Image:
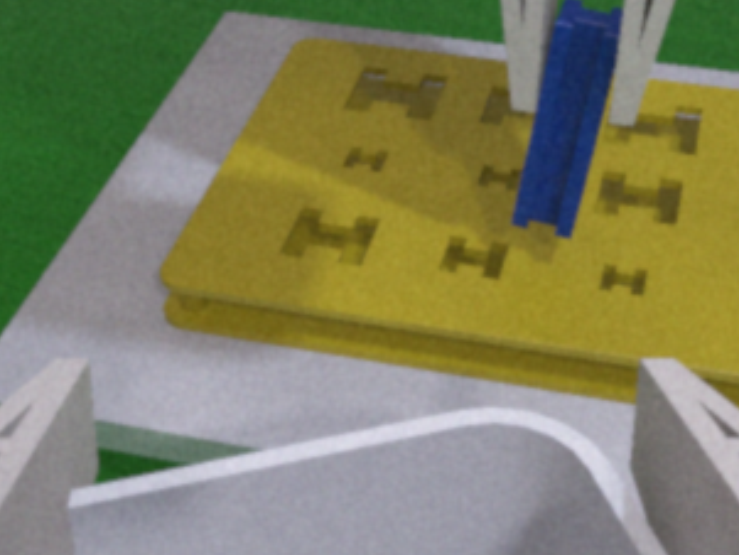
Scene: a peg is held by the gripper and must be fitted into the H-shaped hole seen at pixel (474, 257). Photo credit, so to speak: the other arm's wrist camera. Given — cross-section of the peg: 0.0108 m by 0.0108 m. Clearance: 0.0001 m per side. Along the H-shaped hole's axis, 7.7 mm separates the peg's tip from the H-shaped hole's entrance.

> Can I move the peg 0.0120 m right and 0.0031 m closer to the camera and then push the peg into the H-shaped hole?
No. That move goes the wrong way. Tilt the peg's back end 6° left and 2° closer to the camera, pivoting on its bottom. Move the peg 0.0120 m left and 0.0031 m closer to the camera. Then slide it straight in.

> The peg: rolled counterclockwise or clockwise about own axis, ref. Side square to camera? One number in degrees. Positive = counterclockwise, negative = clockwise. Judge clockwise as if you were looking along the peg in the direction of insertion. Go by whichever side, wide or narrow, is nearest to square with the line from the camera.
-2
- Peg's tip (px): [545, 217]
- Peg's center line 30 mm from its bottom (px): [582, 63]
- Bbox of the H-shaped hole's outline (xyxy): [438, 236, 508, 278]
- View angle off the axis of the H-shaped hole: 54°
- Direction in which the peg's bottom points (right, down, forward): [-0.11, 0.75, 0.65]
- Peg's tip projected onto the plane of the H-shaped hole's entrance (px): [541, 252]
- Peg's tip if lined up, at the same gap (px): [476, 222]
